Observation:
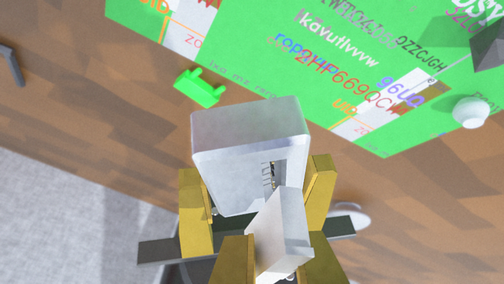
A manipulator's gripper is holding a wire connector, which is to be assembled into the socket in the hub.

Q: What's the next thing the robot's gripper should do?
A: Tilt the wire connector's tail end 6° right and 5° farther from the camera, pivoting on its leading end. Twist it 22° counterclockwise, as seen from its tail end. Move the wire connector 3.2 mm right and 0.6 mm farther from the camera. Then slide it straight in.
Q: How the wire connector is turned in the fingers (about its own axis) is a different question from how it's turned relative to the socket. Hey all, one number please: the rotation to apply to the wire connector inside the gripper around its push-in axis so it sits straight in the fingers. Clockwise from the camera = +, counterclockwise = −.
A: -22°
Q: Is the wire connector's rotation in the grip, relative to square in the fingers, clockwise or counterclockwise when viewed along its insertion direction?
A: Clockwise
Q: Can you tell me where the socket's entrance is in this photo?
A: (274, 186)
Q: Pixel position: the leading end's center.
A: (269, 211)
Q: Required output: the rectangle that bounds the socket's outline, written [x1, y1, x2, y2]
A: [260, 158, 287, 206]
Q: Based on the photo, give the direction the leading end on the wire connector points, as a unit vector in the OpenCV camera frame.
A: [-0.03, -0.79, 0.62]
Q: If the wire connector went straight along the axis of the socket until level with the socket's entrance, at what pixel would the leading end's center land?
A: (264, 187)
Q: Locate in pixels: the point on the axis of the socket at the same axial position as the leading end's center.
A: (279, 209)
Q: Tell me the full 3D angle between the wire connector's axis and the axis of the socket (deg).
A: 8
